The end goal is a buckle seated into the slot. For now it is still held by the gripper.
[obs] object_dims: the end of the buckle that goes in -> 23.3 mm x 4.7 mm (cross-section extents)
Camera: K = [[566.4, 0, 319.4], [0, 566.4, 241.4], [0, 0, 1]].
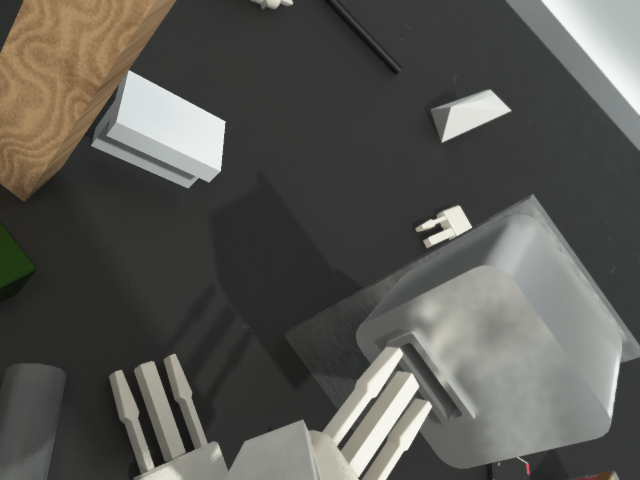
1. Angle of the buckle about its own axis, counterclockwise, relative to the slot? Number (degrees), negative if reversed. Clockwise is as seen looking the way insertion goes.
-18

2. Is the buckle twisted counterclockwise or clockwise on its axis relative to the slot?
Clockwise

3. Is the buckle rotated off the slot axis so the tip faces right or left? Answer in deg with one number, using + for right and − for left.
2

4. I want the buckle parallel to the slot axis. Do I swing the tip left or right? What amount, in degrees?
Left, 2°

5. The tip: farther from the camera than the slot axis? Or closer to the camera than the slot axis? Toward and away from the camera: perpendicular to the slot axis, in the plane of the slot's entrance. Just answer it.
Closer

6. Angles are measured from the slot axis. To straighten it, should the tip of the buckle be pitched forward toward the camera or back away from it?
The tip should be pitched back away from the camera.

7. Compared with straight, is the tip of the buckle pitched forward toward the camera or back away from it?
The tip is pitched forward toward the camera.
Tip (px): (409, 377)
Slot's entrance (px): (429, 381)
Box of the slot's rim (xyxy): [395, 342, 463, 420]
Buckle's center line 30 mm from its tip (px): (344, 471)
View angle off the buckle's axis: 60°
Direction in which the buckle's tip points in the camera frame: [0.59, -0.59, 0.56]
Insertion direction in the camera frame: [0.49, -0.39, 0.78]
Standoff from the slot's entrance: 4.6 mm
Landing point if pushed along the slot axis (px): (415, 367)
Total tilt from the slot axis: 18°
